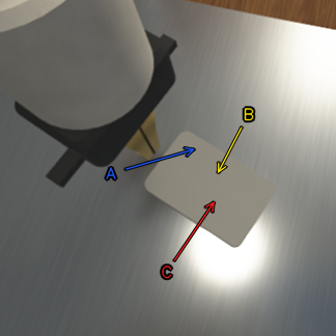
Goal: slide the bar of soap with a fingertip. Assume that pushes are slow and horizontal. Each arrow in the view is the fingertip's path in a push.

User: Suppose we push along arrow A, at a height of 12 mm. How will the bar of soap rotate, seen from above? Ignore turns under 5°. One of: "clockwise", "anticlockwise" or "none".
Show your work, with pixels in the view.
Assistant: The push goes from [125, 169] to [193, 149].
In the view, it goes mostly right.
The center of mass is at [210, 190].
The push's line passes above the center of mass.
Pushing right, above the center of mass, turns it clockwise.
Answer: clockwise
